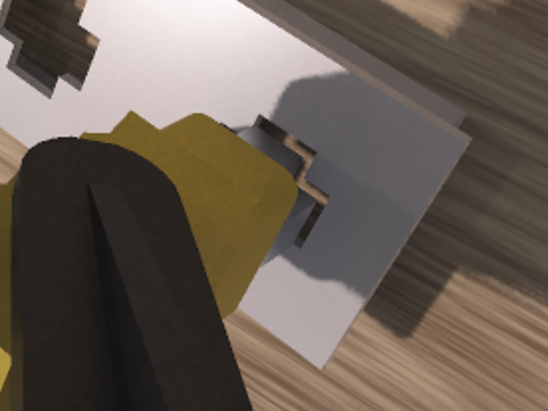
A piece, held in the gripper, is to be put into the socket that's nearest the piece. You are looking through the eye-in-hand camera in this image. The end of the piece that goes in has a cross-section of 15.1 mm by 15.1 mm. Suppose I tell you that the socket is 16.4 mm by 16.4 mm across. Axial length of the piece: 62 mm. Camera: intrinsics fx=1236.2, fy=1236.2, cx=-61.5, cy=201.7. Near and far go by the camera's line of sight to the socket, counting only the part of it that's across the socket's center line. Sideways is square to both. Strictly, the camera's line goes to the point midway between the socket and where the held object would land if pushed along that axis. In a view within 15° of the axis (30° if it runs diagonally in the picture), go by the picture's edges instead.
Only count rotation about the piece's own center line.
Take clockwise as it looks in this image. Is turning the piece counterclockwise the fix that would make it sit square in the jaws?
Yes

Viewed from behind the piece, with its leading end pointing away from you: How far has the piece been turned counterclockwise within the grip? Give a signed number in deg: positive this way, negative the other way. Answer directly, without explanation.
-3

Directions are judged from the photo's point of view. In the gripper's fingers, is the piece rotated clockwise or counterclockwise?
Clockwise
